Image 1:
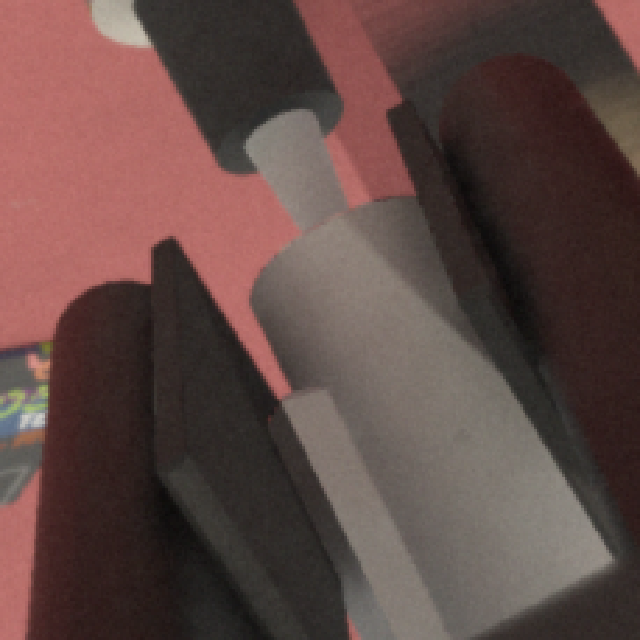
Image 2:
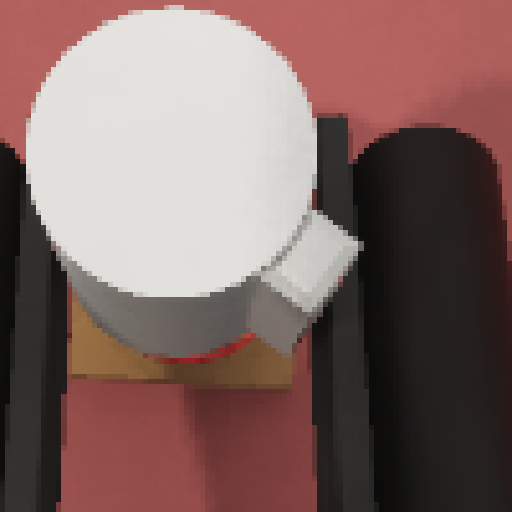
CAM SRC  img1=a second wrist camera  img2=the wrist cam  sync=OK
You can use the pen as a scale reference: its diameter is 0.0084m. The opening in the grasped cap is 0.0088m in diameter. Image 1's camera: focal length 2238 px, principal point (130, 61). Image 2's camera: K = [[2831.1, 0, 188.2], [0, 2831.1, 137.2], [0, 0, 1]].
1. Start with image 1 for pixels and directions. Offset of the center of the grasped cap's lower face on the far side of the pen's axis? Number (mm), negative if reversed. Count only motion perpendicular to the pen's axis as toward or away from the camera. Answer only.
-4.5
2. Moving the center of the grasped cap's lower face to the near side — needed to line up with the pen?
no
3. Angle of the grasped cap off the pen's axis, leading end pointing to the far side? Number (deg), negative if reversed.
0
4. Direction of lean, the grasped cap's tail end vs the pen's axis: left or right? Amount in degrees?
0°
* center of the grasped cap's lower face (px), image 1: (344, 255)
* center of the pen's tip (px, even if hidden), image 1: (337, 242)
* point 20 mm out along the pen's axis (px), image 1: (516, 586)
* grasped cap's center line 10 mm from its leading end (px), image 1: (434, 428)
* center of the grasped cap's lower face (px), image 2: (175, 247)
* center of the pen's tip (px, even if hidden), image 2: (186, 162)
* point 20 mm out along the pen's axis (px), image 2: (185, 100)
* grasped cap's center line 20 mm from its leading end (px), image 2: (173, 196)
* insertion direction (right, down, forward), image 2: [0.00, 0.14, 0.99]
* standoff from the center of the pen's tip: 2.7 mm
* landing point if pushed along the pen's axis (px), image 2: (176, 252)
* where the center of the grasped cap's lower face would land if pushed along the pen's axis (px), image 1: (321, 211)
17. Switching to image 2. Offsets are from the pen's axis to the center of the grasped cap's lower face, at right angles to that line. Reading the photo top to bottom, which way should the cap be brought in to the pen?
Toward the top
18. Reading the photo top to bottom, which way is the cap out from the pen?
Toward the bottom
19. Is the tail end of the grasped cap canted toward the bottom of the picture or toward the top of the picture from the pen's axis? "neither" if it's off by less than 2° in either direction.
neither
